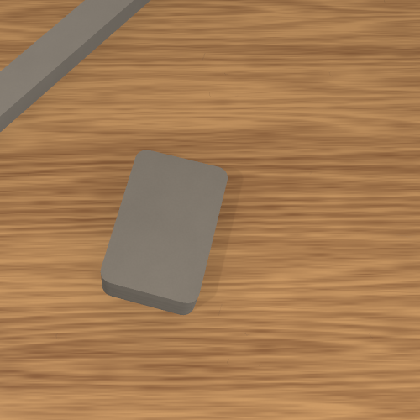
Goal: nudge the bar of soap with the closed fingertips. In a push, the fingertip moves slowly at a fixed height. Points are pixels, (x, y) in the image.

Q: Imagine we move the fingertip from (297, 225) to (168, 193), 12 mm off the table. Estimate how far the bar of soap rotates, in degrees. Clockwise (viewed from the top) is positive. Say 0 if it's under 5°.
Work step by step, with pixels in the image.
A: In the image, it goes mostly left.
The center of mass is at (164, 231).
The push's line passes above the center of mass.
Pushing left, above the center of mass, turns it counterclockwise.
Answer: -46
